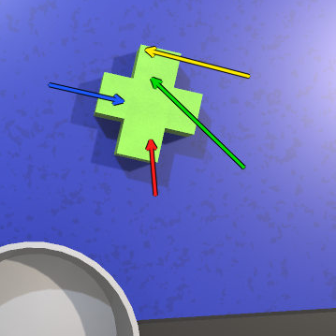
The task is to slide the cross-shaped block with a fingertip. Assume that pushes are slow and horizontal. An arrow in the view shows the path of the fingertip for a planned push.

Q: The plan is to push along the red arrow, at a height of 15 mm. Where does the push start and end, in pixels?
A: From (155, 194) to (150, 141)

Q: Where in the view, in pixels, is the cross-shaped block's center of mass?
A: (146, 105)

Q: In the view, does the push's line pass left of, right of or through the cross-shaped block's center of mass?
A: Through it

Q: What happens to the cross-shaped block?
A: It slides along with almost no turn.
